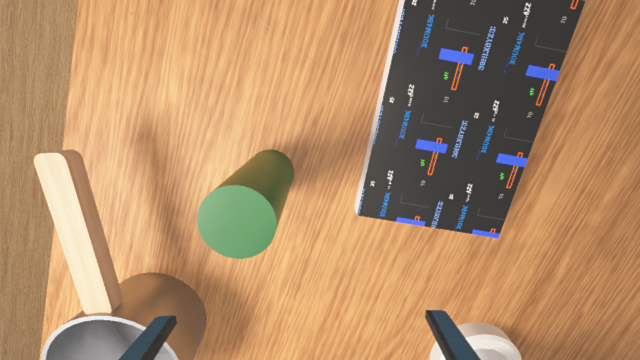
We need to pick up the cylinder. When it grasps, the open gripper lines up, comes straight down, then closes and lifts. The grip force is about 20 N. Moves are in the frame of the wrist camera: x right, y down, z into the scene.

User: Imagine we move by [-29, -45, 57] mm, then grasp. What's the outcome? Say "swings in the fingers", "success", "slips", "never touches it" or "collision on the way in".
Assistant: success
